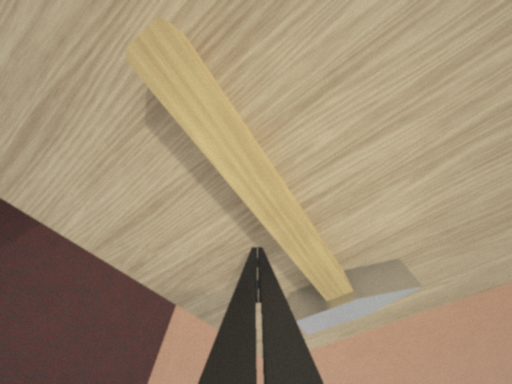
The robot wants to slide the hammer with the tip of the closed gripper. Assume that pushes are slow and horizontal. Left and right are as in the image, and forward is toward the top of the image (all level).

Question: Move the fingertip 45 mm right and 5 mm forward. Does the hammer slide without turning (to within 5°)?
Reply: No
